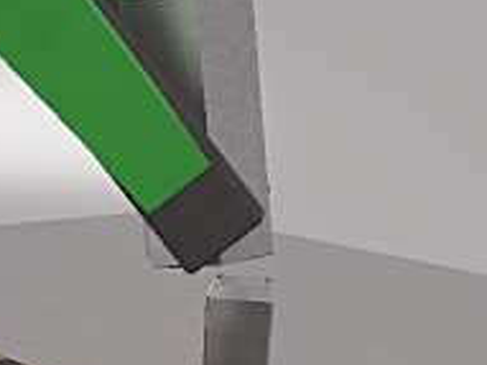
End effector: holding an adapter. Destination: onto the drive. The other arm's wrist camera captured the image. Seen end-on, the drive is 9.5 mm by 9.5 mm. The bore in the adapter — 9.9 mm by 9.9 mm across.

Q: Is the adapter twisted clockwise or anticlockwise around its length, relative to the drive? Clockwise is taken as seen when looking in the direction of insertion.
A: clockwise

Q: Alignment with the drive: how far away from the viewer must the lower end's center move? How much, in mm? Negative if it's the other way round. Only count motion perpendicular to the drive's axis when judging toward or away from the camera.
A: -0.4

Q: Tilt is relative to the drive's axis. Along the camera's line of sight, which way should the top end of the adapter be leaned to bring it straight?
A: Toward the camera

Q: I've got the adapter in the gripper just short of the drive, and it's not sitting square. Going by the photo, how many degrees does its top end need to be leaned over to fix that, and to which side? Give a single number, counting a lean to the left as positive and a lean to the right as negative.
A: -8.8°

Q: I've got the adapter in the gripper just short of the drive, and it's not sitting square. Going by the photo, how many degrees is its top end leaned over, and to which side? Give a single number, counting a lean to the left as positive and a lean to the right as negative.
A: 8.8°

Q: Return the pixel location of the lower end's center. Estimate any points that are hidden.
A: (208, 256)

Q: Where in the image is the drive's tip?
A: (242, 281)

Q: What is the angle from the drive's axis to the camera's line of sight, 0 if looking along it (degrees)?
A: 77.3°

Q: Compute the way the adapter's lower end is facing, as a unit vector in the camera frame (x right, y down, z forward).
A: [0.08, 0.97, 0.22]

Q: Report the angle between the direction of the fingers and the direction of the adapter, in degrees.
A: 32.5°

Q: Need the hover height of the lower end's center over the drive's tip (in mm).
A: 3.2 mm

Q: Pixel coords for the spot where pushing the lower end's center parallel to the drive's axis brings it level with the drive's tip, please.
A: (207, 278)

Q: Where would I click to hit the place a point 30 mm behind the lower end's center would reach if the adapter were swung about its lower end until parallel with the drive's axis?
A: (220, 38)

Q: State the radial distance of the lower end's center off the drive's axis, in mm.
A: 5.1 mm
